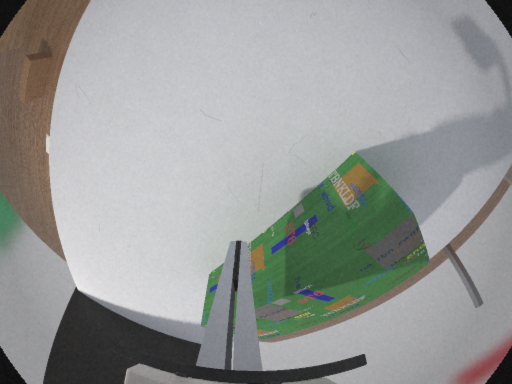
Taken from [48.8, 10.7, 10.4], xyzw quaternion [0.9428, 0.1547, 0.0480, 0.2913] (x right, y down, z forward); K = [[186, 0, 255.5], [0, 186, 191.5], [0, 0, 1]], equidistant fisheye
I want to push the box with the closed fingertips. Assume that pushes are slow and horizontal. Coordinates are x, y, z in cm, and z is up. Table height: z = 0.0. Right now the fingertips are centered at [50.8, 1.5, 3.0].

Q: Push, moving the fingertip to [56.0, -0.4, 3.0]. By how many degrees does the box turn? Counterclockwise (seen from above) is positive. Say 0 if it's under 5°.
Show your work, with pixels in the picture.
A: The push goes from [239, 247] to [296, 273].
In the picture, it goes mostly right.
The center of mass is at [302, 278].
The push's line passes through the center of mass.
Pushing right, through the center of mass, slides it with almost no turn.
Answer: 0

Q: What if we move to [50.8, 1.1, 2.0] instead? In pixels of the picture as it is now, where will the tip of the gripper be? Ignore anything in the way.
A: [239, 240]

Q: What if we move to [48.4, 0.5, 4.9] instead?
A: [195, 272]

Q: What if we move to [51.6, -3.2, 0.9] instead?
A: [235, 261]
